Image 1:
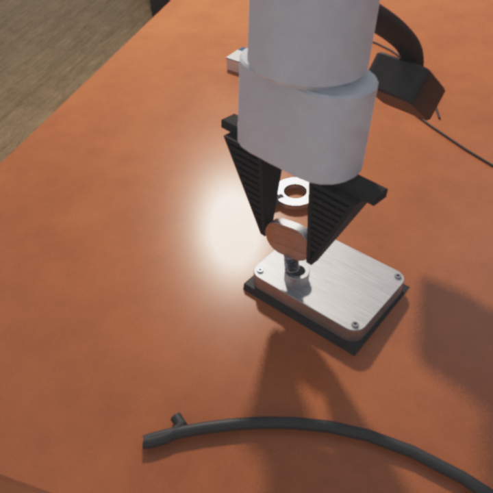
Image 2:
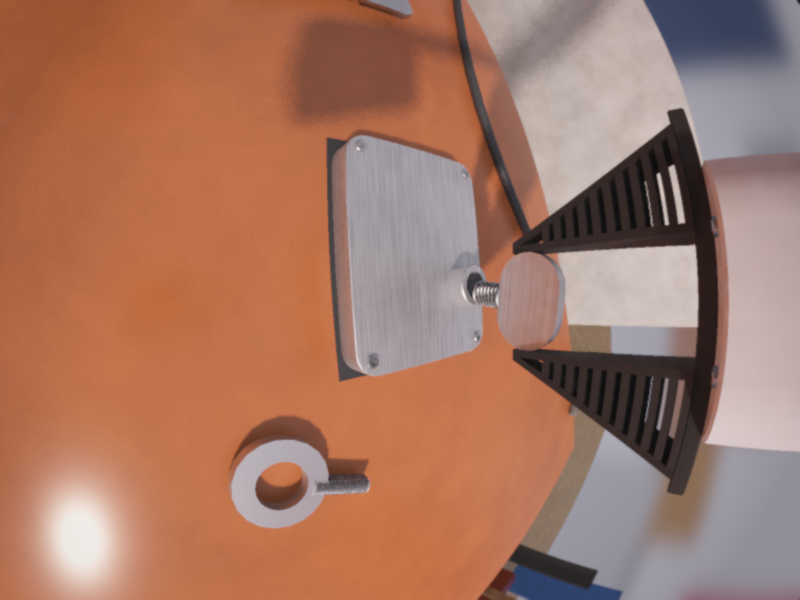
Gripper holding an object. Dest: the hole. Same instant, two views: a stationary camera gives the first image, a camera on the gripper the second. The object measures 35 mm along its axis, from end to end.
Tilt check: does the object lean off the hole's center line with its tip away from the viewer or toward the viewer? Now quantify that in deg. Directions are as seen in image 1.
4° toward
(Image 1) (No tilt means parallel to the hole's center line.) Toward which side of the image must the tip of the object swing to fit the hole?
Left
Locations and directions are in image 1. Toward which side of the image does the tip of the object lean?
Right
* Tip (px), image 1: (292, 268)
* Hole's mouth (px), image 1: (297, 270)
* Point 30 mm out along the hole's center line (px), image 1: (300, 235)
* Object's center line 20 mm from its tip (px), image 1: (290, 243)
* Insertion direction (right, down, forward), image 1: [-0.02, 0.75, 0.66]
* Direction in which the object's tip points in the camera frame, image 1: [0.11, 0.80, 0.59]
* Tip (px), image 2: (479, 292)
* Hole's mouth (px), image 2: (475, 285)
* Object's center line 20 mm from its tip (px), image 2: (523, 300)
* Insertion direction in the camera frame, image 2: [-0.61, 0.00, 0.79]
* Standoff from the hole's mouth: 0.9 mm
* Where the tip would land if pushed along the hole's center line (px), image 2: (478, 292)
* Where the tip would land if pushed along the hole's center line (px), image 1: (292, 269)
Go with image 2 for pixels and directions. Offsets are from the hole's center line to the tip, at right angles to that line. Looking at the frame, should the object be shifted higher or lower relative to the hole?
Higher
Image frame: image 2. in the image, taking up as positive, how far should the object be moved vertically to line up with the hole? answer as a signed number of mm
+3.0 mm
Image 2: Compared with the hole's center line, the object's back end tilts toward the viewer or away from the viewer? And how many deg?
1° away
